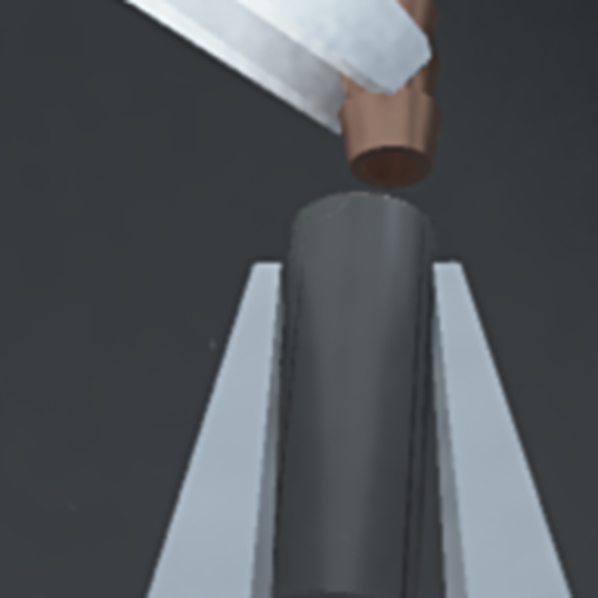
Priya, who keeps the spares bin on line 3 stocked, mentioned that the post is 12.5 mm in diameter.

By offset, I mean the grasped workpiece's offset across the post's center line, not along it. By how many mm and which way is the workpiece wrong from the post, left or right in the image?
3 mm left
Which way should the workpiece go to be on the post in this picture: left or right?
right
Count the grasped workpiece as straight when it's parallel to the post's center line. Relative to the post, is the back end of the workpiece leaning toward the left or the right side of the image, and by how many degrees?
Toward the left side, 4 degrees
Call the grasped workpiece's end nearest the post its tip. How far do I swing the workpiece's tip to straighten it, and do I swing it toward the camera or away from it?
4°, toward the camera
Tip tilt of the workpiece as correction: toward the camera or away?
As correction, the tip should be tilted 4° toward the camera.
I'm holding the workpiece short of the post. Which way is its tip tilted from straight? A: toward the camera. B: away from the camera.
B
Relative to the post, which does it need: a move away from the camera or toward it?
away
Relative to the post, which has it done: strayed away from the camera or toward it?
toward
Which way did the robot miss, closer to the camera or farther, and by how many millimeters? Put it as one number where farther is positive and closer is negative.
-10 mm
